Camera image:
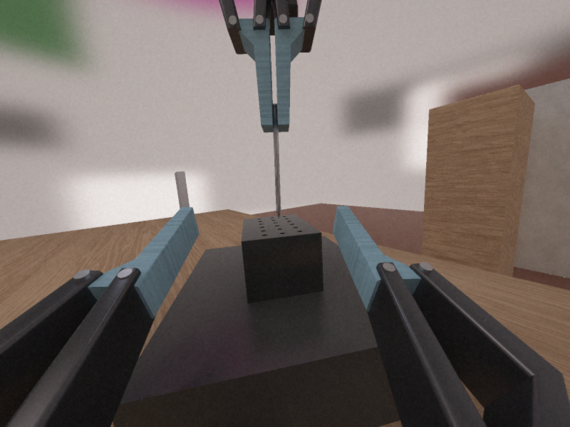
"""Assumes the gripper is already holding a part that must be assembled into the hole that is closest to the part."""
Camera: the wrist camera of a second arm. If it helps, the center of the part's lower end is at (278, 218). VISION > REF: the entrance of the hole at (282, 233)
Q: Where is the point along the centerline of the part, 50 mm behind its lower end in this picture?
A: (276, 145)
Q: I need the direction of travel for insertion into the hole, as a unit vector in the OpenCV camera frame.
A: [0.06, 0.98, 0.16]
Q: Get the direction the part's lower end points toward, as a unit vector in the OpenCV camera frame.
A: [0.03, 0.99, 0.16]
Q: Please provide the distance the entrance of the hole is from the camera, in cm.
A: 14.6 cm
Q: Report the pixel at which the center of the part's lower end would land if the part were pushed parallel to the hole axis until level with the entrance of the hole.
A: (279, 233)
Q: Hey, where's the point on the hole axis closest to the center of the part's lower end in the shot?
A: (281, 218)
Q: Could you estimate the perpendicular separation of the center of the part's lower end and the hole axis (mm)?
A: 2.2 mm
